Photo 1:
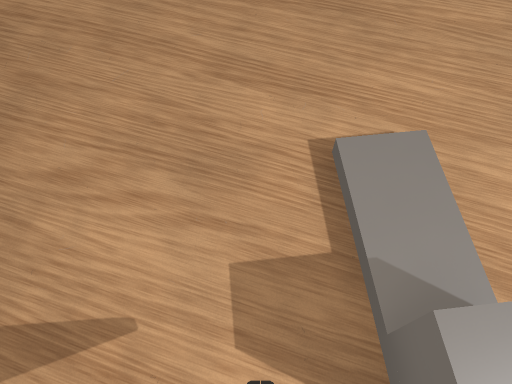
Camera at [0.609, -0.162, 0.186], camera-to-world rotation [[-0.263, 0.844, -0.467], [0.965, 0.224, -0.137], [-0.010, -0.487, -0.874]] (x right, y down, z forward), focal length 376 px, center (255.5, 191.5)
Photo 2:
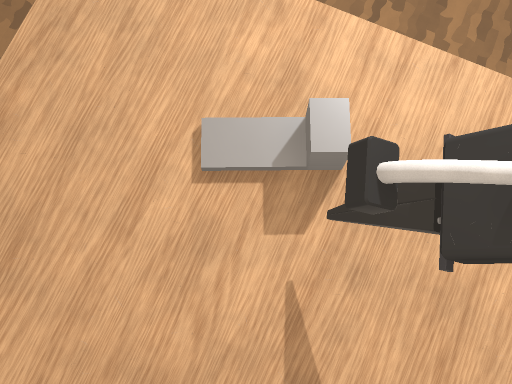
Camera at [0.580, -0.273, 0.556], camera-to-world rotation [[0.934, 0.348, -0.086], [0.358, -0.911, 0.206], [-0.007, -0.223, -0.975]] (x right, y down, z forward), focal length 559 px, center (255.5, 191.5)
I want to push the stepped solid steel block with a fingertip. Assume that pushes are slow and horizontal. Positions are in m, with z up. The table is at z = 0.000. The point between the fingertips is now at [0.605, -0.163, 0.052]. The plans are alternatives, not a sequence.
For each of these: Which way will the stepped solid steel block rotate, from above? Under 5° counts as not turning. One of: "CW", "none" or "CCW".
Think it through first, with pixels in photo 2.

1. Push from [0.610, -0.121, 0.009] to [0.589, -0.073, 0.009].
Center of mass: [298, 138]
Path: [342, 186] to [337, 136]
Looking along the push, its line passes 0.042 m right of the center of mass.
Pushing on the right turns it counterclockwise.
Answer: CCW

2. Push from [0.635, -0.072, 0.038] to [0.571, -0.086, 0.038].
Center of mass: [298, 138]
Path: [387, 142] to [320, 132]
Looking along the push, its line passes 0.004 m right of the center of mass.
That leaves almost no lever to turn it.
Answer: none

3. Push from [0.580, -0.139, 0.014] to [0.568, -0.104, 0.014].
Center of mass: [298, 138]
Path: [308, 190] to [309, 155]
Looking along the push, its line passes 0.012 m right of the center of mass.
Pushing on the right turns it counterclockwise.
Answer: CCW
